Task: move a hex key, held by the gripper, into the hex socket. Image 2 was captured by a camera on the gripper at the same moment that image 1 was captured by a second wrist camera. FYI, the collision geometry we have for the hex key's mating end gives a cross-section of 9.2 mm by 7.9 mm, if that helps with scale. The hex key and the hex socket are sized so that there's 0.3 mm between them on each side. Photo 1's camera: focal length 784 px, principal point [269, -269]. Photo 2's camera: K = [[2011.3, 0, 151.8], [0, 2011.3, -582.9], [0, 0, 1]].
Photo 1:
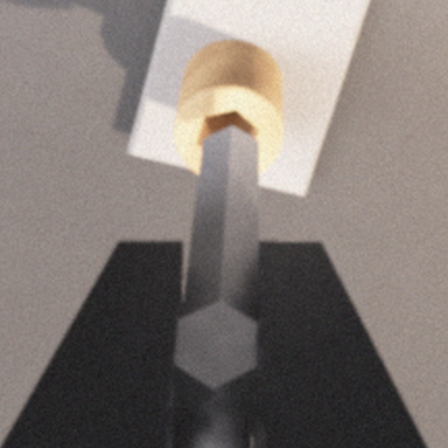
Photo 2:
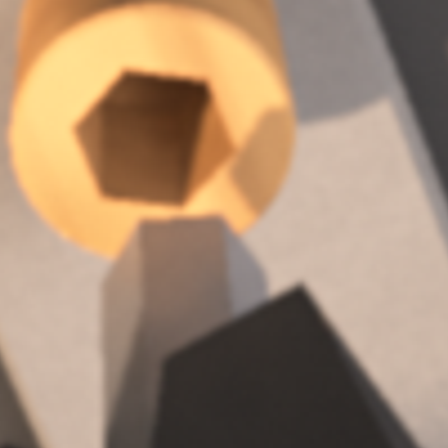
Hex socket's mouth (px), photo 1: [227, 136]
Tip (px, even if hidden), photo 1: [230, 151]
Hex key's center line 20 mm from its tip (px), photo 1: [222, 275]
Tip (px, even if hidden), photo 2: [183, 272]
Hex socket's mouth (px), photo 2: [154, 139]
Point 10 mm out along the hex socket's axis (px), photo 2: [159, 241]
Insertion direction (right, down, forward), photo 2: [-0.03, -0.20, 0.98]
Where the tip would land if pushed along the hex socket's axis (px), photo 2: [178, 194]
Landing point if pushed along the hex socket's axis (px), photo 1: [234, 115]
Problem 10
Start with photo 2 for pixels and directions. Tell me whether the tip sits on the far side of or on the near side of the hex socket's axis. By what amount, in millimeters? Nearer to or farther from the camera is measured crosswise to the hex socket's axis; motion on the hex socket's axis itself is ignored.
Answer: 3.7 mm to the far side
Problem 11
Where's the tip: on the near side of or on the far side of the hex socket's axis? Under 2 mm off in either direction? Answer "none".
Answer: Far side
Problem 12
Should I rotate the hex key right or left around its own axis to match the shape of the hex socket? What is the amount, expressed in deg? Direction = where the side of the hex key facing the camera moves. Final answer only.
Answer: 12.5° right
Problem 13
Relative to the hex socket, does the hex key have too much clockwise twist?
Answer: No.
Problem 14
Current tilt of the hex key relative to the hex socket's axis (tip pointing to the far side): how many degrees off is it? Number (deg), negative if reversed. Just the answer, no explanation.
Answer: -2.0
